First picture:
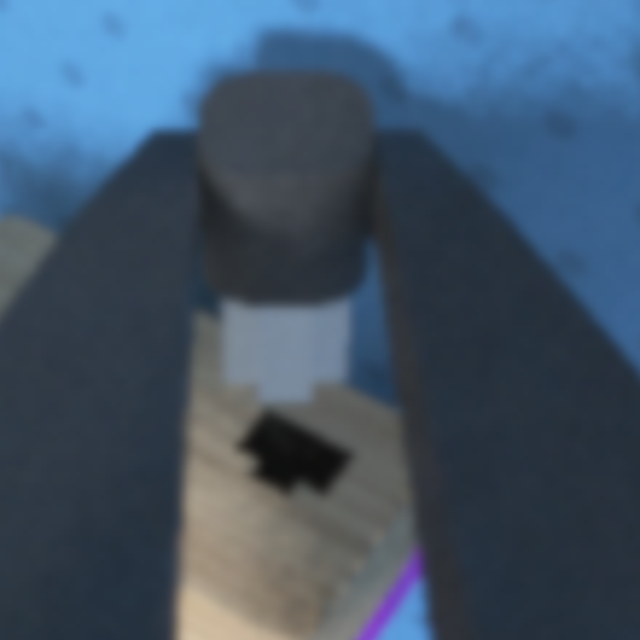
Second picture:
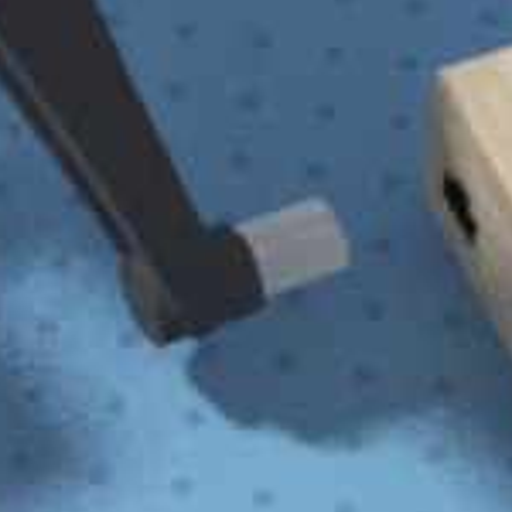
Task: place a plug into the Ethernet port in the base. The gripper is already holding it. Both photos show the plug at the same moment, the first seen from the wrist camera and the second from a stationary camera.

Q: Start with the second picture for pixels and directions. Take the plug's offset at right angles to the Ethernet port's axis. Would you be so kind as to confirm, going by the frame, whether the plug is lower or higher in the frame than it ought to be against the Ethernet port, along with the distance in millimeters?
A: Higher, 2.2 mm
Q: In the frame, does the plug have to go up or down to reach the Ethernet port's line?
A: It has to go down in the frame.
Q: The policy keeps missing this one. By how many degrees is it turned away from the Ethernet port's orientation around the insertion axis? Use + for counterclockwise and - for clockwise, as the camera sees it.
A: 33°
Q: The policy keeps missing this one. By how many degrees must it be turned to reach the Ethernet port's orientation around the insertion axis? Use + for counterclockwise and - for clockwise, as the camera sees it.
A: -33°
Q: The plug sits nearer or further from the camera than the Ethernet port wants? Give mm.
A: Nearer, 3.5 mm.
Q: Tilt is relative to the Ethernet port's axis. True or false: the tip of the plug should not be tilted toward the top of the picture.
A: True
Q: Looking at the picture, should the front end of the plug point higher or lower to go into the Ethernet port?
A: lower
